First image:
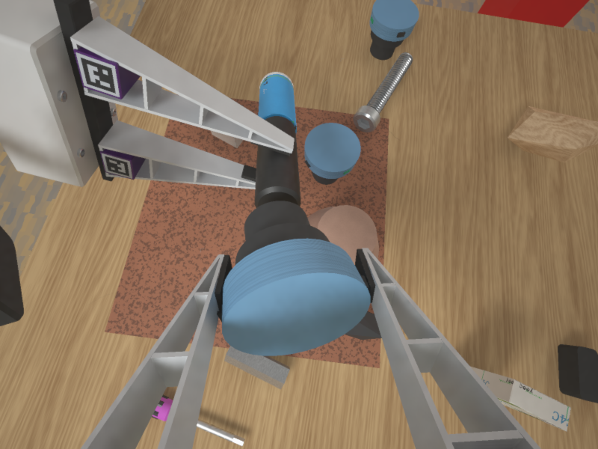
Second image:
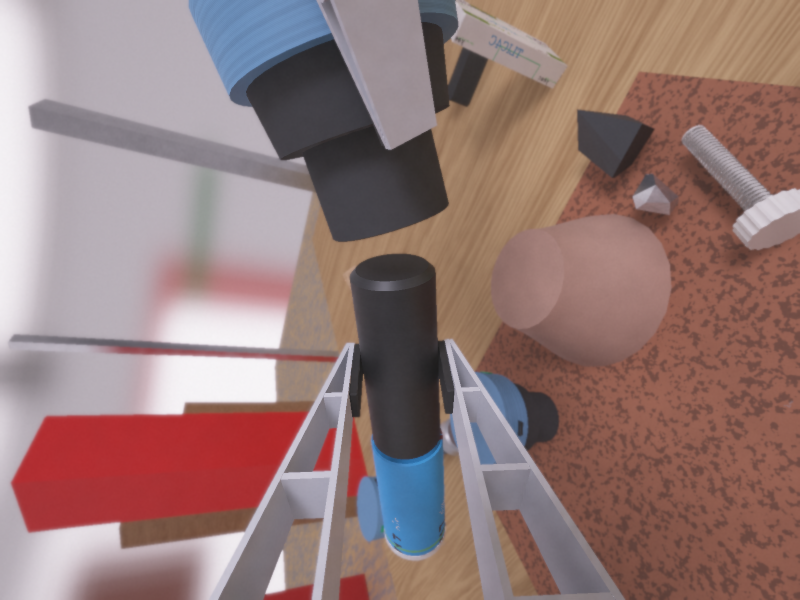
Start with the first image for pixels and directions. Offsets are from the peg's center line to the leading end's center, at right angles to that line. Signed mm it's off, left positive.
1 mm
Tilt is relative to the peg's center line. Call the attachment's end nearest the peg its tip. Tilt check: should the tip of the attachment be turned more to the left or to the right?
right
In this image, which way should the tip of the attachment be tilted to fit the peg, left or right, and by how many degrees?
Right, 9 degrees
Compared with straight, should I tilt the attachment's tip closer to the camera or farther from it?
Closer to the camera.
